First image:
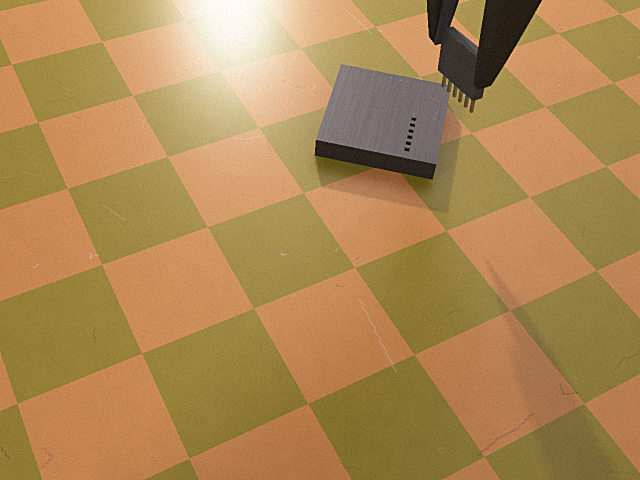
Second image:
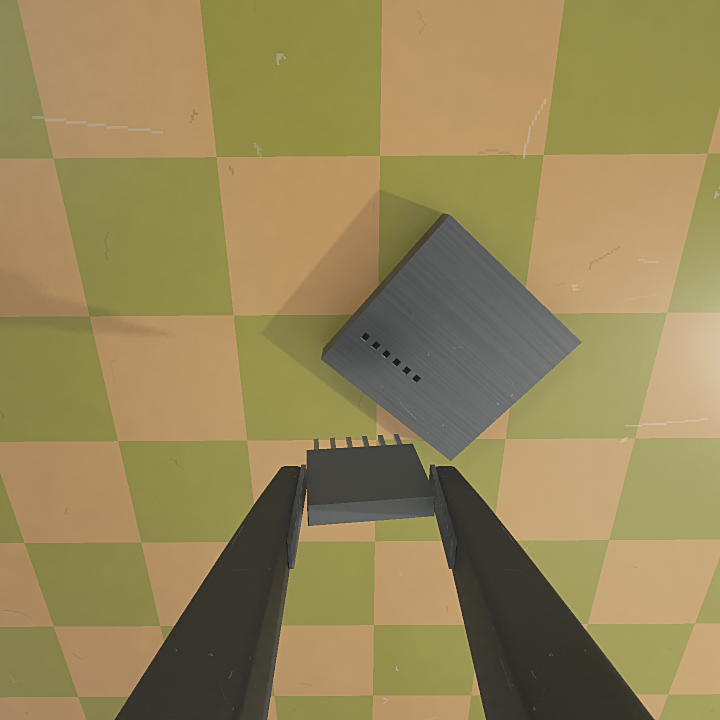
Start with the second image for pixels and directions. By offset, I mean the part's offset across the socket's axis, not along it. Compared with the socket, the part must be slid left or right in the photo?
Right
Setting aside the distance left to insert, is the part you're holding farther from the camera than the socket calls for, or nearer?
Farther
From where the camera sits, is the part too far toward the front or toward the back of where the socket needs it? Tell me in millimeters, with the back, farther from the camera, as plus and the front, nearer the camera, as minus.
+13.9 mm
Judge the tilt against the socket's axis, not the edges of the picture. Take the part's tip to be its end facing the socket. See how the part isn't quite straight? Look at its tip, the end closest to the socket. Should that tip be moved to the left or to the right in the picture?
Right
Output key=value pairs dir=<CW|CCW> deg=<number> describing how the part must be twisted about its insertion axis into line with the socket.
dir=CW deg=40.7
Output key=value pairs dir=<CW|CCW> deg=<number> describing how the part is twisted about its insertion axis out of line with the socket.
dir=CCW deg=40.7
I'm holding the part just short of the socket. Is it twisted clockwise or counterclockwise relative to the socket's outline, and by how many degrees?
Counterclockwise, 40.7 degrees.
